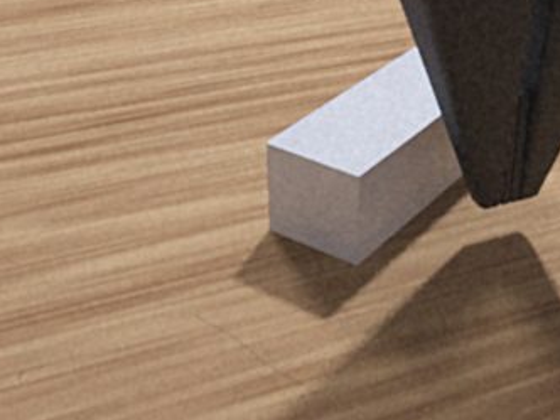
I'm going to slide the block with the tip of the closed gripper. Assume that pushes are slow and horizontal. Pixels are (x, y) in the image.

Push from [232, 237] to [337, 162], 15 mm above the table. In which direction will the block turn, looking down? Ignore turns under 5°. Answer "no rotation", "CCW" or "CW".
no rotation
